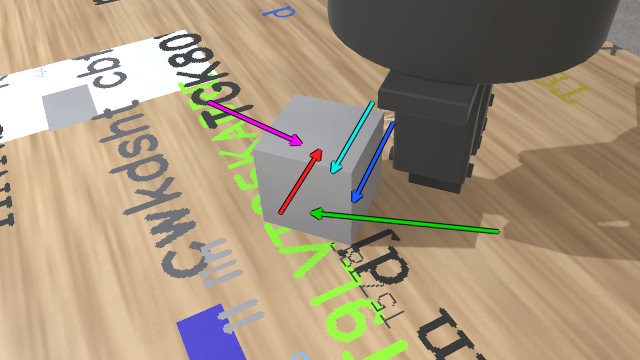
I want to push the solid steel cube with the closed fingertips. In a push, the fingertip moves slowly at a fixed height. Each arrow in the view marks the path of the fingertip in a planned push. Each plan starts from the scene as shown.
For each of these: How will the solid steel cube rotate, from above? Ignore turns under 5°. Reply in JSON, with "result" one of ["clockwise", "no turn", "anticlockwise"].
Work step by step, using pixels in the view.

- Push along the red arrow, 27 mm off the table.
Center of mass: (322, 167)
Path: (280, 212) to (319, 151)
The line of the push goes through the center of mass.
That leaves almost no lever to turn it.
Answer: {"result": "no turn"}

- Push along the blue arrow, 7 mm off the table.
Center of mass: (322, 167)
Path: (393, 123) to (353, 200)
Looking along the push, its line passes 13 mm left of the center of mass.
Pushing on the left turns it clockwise.
Answer: {"result": "clockwise"}
